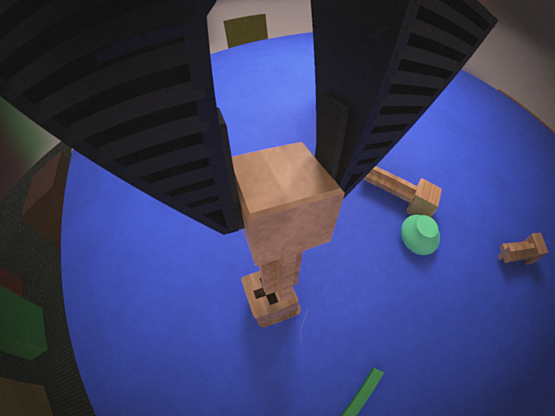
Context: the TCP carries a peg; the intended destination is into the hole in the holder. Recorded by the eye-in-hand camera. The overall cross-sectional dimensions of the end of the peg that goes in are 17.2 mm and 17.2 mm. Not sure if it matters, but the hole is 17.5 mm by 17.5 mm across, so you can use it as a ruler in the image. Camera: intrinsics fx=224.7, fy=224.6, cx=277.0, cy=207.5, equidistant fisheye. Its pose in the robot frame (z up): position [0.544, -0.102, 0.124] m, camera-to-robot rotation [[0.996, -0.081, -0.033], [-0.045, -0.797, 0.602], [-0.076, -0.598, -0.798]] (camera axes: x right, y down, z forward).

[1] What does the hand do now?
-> Tilt the peg's rear end 5° to the left and 4° toward the viewer, pivoting on its lower end. Move the peg 7 mm to the left and 3 mm away from the viewer. Then slide it straight in.

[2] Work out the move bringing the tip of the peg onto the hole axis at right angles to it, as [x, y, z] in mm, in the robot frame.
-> [-7.1, 1.2, 0.0]

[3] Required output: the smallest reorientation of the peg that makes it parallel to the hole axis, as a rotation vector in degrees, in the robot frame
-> [5, -4, 0]

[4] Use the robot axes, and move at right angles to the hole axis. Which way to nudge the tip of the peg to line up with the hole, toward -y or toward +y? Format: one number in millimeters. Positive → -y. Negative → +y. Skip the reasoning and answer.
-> -1

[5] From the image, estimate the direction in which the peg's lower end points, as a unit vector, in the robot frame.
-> [-0.07, -0.09, -0.99]
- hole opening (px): (268, 289)
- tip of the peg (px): (280, 285)
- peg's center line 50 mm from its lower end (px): (280, 227)
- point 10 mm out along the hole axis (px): (266, 284)
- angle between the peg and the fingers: 0°
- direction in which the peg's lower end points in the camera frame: [0.01, 0.67, 0.74]
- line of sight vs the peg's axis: 22°
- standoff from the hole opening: 11 mm
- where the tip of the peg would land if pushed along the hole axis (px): (281, 291)
